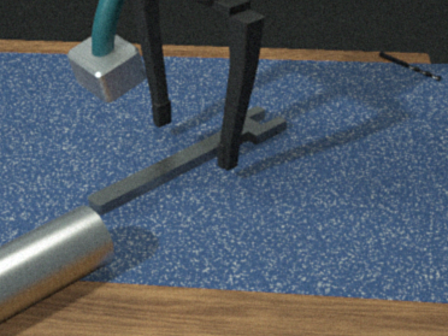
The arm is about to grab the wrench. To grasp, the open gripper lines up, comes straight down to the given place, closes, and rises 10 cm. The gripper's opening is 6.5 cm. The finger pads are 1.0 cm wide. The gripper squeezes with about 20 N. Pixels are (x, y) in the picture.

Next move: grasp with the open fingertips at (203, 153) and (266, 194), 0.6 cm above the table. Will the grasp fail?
Yes.
